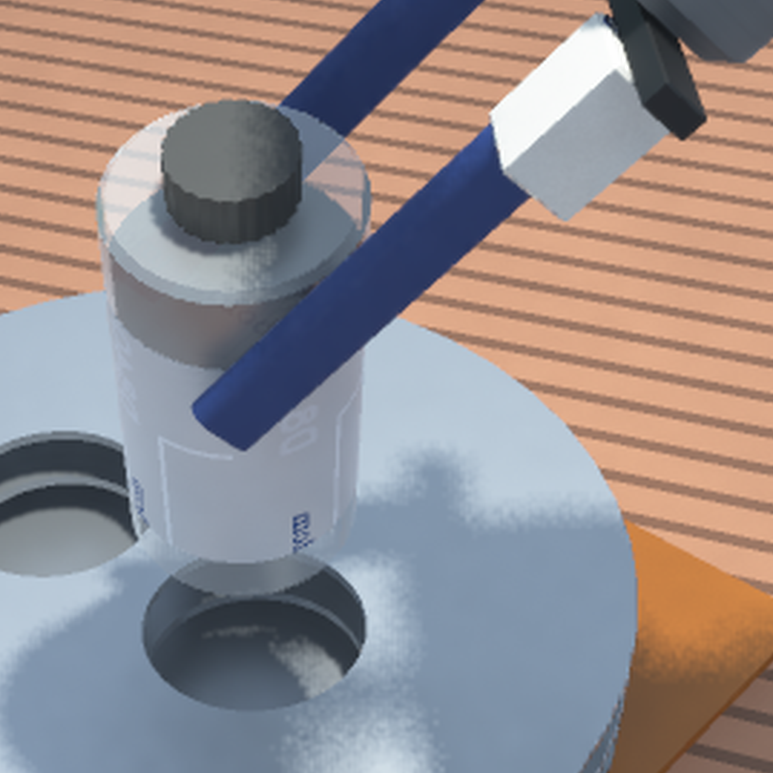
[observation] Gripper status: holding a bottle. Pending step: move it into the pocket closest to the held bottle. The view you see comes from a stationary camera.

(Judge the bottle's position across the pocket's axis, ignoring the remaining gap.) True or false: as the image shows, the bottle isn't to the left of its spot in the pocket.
False
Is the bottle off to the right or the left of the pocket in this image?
The left
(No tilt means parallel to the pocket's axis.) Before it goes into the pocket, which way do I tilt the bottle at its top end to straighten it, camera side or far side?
Far side
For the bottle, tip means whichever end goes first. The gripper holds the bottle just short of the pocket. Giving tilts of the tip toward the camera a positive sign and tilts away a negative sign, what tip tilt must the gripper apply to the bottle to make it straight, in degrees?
+10°
